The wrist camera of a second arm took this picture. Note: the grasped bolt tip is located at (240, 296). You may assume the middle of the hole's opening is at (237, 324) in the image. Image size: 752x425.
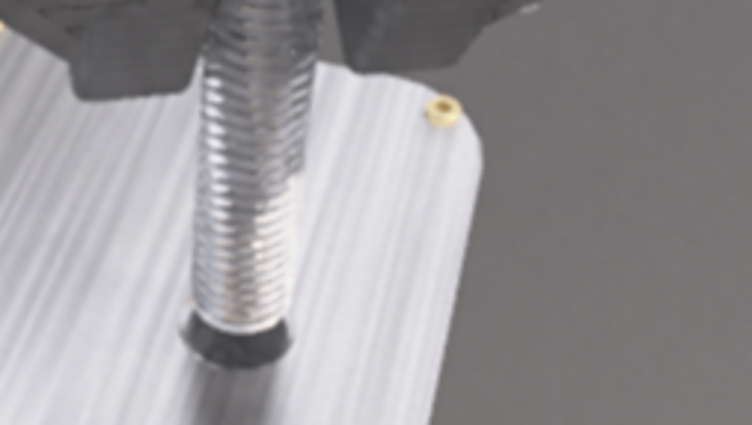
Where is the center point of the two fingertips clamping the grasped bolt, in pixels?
(260, 24)

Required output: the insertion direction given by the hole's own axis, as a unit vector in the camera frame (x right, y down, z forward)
[-0.02, 0.71, 0.70]

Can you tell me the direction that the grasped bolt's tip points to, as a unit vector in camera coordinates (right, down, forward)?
[-0.02, 0.72, 0.69]

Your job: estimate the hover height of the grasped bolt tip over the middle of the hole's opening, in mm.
4.2

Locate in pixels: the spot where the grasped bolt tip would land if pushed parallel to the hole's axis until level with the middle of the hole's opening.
(237, 324)

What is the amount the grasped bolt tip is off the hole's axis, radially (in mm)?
0.1
